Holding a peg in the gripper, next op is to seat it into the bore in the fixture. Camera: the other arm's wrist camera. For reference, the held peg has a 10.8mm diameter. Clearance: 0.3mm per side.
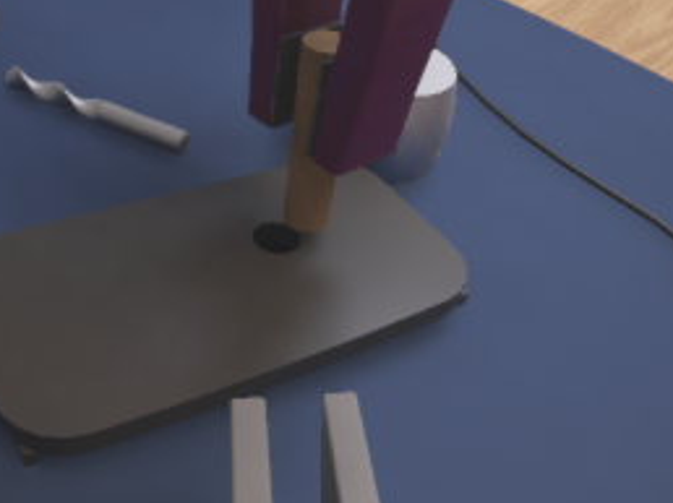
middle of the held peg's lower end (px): x=305, y=217
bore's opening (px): x=276, y=237
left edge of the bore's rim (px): x=252, y=233
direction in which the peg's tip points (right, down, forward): [-0.10, 0.85, 0.51]
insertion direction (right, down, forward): [-0.14, 0.85, 0.51]
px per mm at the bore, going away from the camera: 2.8
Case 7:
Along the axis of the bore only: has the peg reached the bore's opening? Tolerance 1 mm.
no
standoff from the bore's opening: 4.1 mm
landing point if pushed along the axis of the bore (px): x=303, y=231
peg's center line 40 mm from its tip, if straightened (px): x=333, y=64
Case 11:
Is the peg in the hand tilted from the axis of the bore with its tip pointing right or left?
right
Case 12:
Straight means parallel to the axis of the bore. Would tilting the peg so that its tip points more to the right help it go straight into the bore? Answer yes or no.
no
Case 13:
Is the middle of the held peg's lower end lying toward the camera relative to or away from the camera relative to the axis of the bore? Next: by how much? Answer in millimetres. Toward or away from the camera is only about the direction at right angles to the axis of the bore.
away, 4.0 mm
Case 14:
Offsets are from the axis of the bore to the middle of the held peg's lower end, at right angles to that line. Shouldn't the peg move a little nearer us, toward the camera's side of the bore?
Yes
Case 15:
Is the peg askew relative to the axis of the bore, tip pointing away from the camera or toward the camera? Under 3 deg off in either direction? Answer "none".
none
